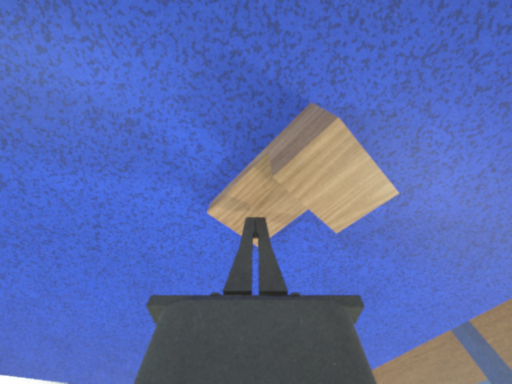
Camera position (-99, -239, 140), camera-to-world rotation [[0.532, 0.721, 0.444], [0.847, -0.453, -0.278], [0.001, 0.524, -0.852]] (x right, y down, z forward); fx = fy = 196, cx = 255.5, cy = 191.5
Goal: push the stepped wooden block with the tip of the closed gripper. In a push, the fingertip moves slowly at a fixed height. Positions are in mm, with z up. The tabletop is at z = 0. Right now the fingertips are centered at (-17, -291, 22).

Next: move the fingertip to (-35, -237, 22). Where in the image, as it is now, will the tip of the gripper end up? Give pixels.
(311, 167)

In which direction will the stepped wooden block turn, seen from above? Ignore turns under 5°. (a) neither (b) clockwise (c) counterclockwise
a

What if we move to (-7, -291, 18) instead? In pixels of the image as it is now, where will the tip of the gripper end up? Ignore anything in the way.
(262, 224)
